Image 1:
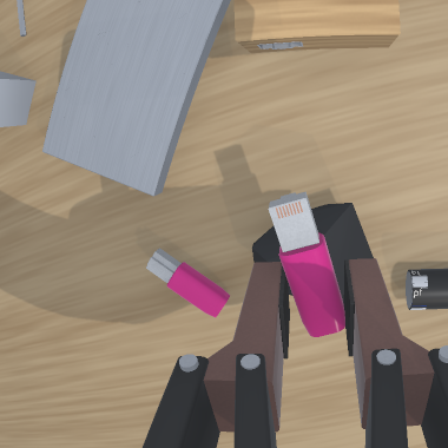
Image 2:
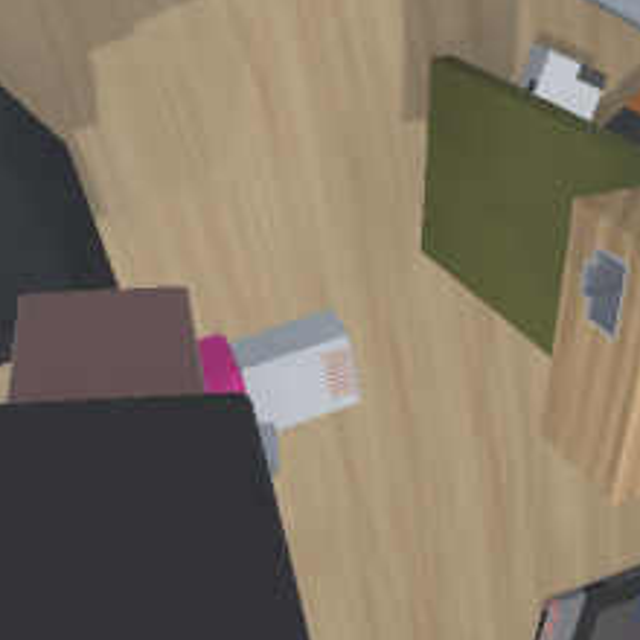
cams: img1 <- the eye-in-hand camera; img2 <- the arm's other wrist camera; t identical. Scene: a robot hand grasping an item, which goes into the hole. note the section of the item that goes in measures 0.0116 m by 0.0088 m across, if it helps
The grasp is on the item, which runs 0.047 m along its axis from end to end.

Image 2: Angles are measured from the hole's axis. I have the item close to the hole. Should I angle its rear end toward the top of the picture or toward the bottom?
Top
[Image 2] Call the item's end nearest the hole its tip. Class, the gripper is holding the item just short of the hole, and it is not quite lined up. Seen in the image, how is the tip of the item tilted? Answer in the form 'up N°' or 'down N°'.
up 6°
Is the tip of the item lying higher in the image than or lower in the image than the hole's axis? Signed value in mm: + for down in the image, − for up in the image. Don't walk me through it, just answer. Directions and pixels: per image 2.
0.6
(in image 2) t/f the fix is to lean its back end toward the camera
true
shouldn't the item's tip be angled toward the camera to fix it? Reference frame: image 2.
no
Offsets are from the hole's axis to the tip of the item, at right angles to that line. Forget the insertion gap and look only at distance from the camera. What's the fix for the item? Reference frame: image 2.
Move it away from the camera.
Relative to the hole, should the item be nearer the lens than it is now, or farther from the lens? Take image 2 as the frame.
Farther
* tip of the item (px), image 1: (287, 199)
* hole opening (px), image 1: (280, 45)
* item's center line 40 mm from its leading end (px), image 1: (322, 309)
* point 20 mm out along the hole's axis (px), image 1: (283, 111)
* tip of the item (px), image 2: (347, 355)
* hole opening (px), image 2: (606, 292)
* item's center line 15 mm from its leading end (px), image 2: (242, 390)
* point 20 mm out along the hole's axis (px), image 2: (502, 316)
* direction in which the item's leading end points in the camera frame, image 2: [0.95, -0.31, -0.05]
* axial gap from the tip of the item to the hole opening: 46.2 mm
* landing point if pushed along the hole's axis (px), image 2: (611, 295)
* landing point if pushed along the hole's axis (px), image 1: (279, 44)
